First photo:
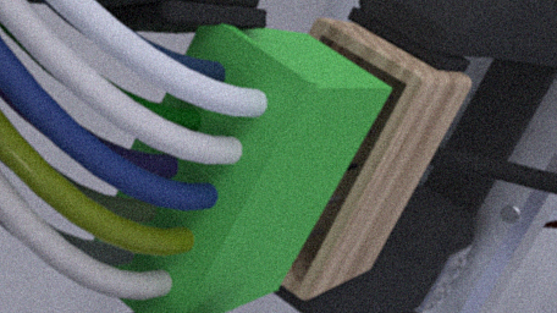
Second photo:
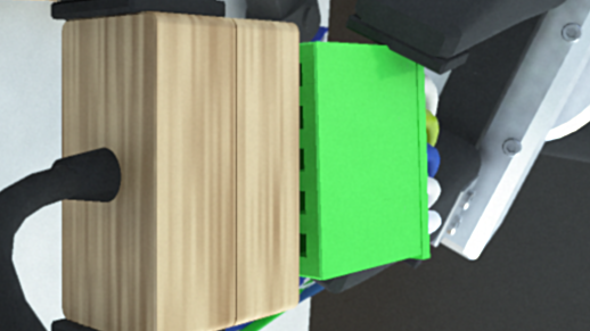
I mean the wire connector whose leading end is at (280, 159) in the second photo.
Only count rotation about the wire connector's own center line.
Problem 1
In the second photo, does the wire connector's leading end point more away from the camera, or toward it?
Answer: toward
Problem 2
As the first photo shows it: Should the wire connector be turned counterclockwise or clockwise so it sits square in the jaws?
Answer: counterclockwise
